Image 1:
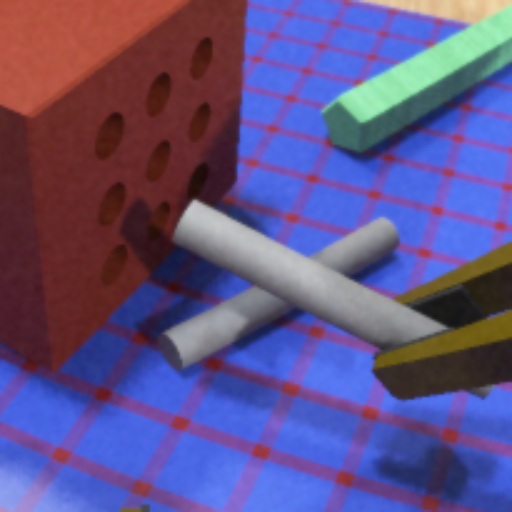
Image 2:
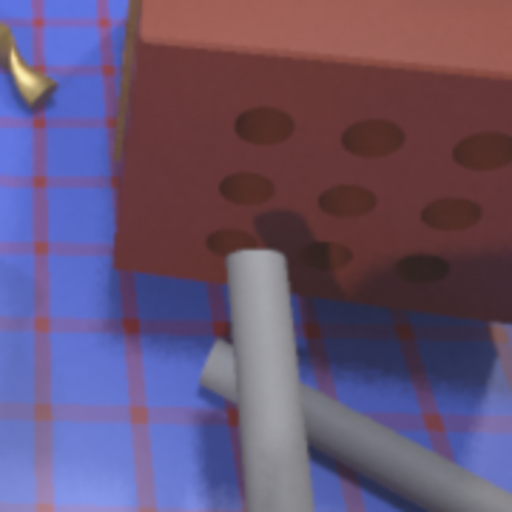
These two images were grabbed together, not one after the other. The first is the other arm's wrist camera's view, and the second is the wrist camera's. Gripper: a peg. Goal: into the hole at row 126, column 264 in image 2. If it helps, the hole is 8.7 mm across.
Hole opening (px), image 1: [109, 136]
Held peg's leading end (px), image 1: [184, 221]
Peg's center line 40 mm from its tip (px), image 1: [391, 327]
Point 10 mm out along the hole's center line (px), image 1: [158, 155]
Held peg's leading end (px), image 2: [255, 259]
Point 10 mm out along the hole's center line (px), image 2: [267, 180]
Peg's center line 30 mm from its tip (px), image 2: [277, 486]
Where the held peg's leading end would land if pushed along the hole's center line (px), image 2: [252, 177]
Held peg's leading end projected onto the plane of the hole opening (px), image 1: [112, 190]

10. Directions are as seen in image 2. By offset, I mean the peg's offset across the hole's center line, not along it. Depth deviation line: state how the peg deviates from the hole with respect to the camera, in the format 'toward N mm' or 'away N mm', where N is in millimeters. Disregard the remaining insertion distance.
away 12 mm

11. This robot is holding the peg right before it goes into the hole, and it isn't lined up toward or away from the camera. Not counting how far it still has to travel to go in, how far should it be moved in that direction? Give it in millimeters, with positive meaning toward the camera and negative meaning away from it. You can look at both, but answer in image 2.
+12 mm

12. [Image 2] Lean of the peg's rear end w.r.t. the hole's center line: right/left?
Right

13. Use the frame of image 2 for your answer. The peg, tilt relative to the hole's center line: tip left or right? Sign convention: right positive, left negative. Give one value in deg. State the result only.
-3

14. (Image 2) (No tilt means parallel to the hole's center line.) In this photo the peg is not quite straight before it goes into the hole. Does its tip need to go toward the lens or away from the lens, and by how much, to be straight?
Away from the lens, 14°

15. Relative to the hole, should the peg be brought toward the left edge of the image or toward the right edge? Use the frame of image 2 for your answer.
It should be brought toward the right edge.

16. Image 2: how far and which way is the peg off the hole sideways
2 mm left

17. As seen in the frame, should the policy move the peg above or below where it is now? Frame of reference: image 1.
Above

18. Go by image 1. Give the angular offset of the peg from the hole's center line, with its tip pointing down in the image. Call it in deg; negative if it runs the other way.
-5
